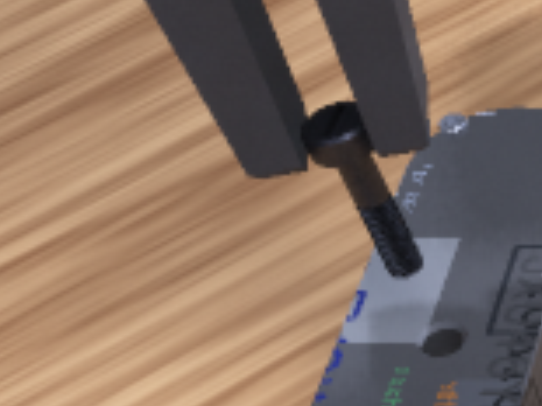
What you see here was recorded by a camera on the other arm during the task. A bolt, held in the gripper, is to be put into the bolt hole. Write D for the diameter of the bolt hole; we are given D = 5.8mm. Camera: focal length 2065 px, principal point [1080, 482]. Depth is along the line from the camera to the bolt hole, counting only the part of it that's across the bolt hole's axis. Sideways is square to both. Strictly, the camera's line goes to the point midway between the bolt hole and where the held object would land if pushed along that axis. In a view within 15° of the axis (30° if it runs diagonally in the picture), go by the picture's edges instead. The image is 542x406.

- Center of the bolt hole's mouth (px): [441, 339]
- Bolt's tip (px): [407, 267]
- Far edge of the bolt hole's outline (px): [436, 326]
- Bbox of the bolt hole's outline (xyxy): [420, 324, 462, 353]
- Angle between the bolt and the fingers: 6 deg
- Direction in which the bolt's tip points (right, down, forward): [0.15, 0.69, 0.71]
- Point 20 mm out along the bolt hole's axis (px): [399, 230]
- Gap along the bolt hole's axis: 10.0 mm
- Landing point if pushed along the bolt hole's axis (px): [427, 320]
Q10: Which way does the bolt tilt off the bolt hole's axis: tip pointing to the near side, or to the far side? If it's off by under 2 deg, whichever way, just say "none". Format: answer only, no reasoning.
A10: Near side
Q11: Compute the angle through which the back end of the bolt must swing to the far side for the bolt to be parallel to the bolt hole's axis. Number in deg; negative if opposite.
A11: -5
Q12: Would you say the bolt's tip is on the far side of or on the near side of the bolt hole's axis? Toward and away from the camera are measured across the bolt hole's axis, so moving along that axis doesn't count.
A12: Far side
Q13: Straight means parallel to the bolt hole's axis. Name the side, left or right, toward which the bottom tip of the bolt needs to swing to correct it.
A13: left
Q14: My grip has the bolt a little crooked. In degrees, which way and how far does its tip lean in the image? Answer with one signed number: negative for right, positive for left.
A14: -4°
